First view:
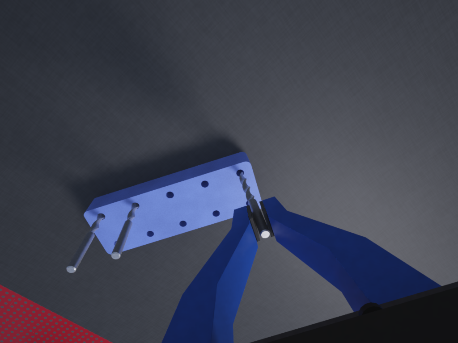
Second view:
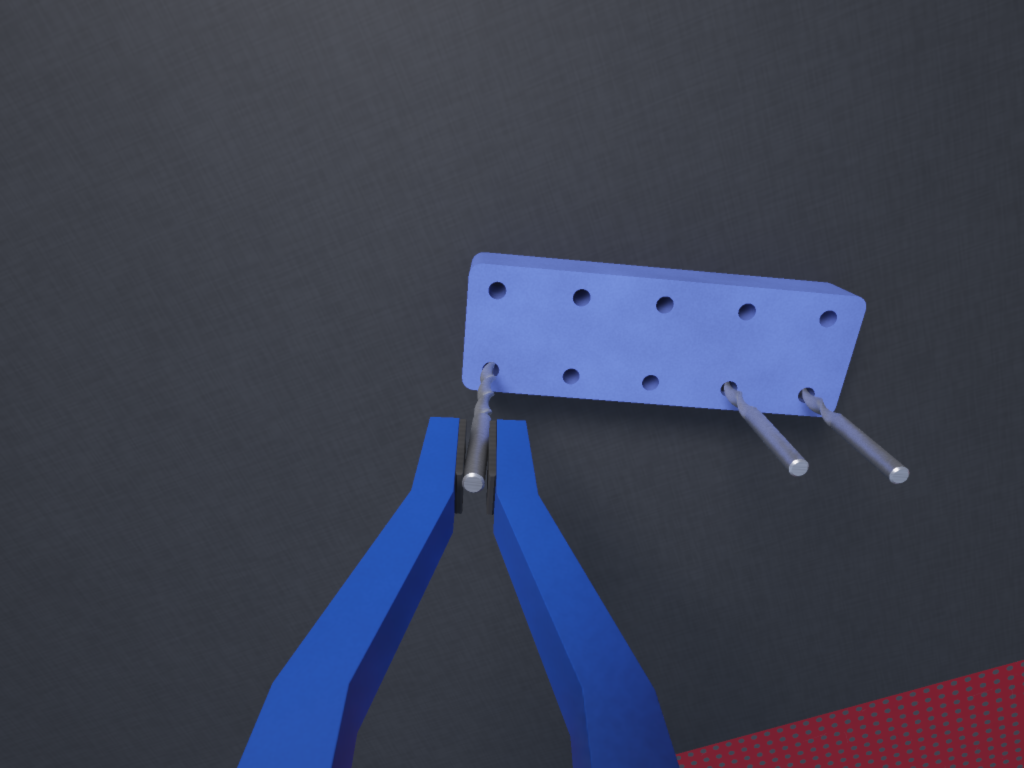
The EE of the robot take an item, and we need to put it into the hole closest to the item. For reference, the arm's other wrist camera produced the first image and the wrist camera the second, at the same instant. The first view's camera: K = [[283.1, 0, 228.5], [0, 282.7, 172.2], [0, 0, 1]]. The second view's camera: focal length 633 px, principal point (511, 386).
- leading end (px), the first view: (241, 175)
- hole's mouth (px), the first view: (240, 173)
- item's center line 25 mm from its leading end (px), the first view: (247, 189)
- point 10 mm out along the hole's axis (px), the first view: (241, 178)
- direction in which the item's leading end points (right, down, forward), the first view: [-0.12, -0.39, 0.91]
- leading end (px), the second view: (489, 367)
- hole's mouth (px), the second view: (490, 370)
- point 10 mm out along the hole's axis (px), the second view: (490, 380)
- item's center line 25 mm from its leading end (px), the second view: (485, 395)
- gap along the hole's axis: 1.5 mm
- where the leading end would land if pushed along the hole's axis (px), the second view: (489, 366)
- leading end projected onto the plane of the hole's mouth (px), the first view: (241, 174)
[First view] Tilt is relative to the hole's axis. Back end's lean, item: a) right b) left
a
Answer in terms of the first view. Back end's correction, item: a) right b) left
b
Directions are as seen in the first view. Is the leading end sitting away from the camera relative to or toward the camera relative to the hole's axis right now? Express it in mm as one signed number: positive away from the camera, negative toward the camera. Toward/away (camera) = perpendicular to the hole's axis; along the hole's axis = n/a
1.3
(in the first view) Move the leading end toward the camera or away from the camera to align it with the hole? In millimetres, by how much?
1.3 mm toward
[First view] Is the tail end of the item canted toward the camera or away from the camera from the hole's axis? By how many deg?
1° toward
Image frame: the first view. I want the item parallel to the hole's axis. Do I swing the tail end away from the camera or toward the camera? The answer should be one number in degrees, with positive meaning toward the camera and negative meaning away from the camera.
-1
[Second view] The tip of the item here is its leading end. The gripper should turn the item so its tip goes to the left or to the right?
So the tip goes to the left.
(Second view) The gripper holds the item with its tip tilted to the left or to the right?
The tip is tilted to the right.
